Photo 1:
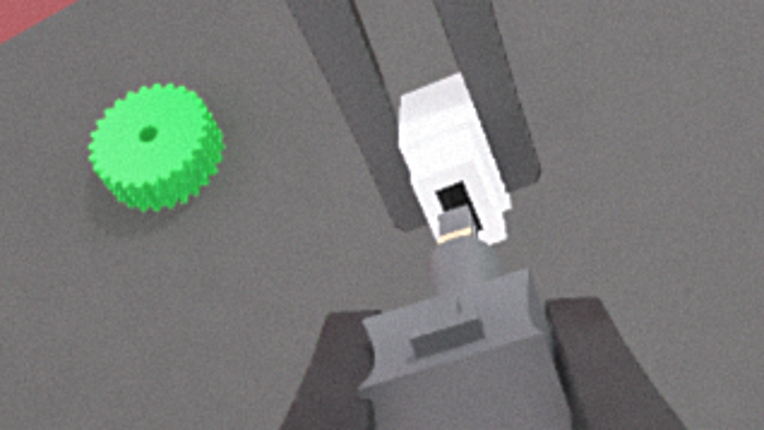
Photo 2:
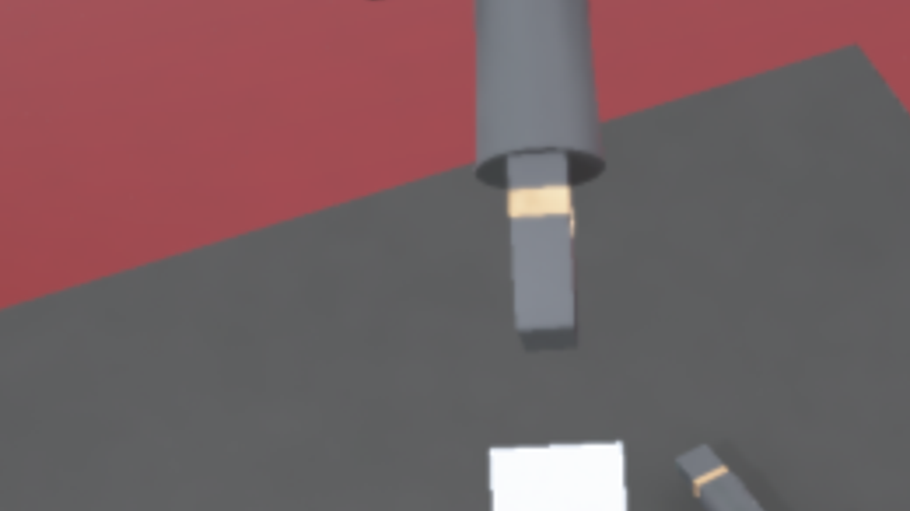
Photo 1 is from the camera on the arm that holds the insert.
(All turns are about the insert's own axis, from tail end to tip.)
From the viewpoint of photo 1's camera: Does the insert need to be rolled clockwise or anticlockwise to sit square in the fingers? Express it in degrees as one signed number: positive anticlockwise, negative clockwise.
-15
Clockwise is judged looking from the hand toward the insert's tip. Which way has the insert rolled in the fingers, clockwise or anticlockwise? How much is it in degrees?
15 degrees anticlockwise
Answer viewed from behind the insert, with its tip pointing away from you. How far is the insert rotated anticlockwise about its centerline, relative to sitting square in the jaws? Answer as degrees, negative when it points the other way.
15
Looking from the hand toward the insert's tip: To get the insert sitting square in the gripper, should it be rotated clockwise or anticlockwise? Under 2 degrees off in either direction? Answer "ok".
clockwise
